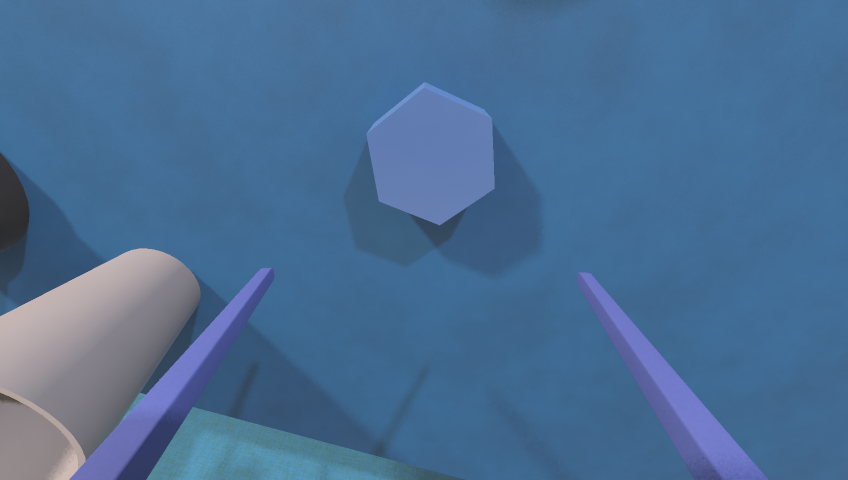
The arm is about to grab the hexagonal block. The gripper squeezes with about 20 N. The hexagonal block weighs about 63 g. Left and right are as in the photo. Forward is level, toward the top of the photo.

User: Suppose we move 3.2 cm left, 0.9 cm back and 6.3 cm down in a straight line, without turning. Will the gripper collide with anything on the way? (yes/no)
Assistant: no
